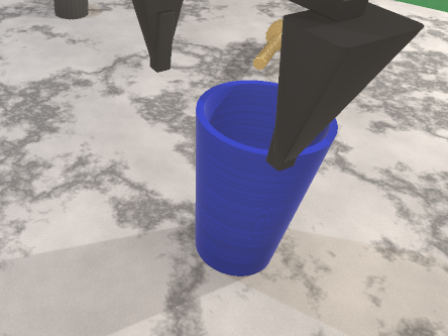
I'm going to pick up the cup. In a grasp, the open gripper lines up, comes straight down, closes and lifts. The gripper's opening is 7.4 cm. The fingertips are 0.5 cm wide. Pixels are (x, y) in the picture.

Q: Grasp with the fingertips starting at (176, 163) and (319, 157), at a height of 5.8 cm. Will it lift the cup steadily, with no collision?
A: Yes
